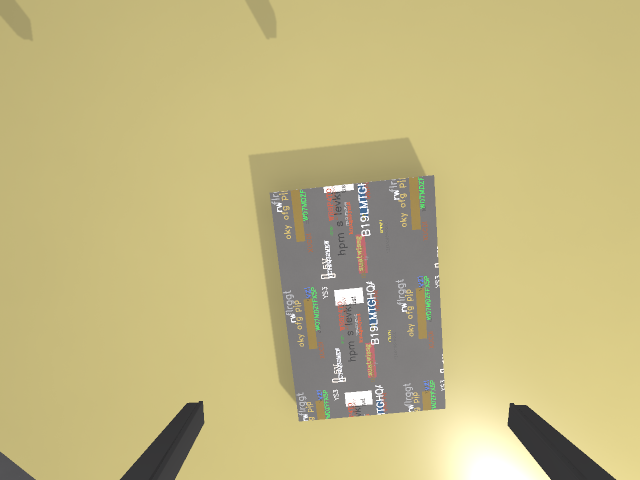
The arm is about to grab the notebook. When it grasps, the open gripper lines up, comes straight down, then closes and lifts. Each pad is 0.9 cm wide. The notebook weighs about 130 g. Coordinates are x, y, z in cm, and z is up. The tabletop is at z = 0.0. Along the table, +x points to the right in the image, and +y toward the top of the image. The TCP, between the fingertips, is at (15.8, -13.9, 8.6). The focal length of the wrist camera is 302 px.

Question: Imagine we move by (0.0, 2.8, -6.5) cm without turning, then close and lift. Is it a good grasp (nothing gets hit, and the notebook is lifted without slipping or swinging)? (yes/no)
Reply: no
